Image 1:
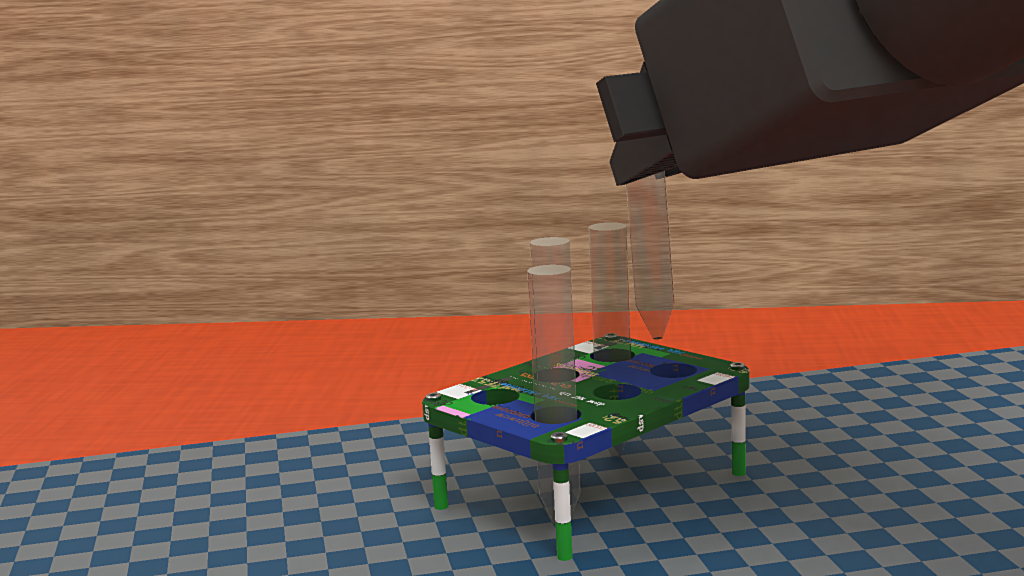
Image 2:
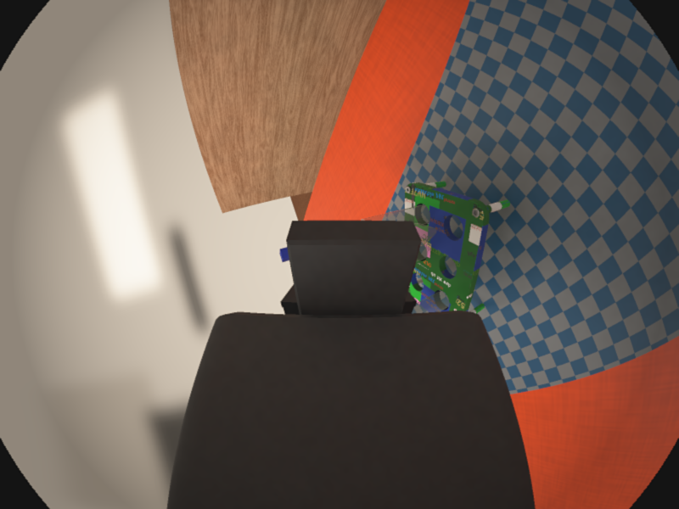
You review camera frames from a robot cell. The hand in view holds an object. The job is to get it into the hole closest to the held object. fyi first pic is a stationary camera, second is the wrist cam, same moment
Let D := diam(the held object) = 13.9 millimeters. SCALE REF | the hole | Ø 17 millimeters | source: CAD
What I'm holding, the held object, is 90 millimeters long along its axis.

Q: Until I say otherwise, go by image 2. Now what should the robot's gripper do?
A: Swing the object's tail end 3° toward the bottom of the picture and 3° nearer to the camera, pivoting on its tip. Shift the object 2 mm toward the bottom of the picture and 6 mm nearer to the camera. Then guide it straight in.
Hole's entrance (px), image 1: (673, 370)
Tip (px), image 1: (657, 338)
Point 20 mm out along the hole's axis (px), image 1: (672, 316)
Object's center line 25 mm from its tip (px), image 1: (652, 269)
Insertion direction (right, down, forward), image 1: [0.05, 0.97, 0.25]
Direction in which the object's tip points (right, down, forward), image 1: [0.09, 0.98, 0.18]
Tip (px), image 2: (434, 230)
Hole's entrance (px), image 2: (453, 228)
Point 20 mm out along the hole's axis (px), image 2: (431, 235)
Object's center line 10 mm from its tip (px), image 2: (422, 233)
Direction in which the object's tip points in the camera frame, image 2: [0.93, -0.22, 0.28]
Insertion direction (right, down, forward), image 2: [0.90, -0.27, 0.34]
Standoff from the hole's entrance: 11 mm
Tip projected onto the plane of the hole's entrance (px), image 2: (446, 227)
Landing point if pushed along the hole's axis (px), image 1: (658, 368)
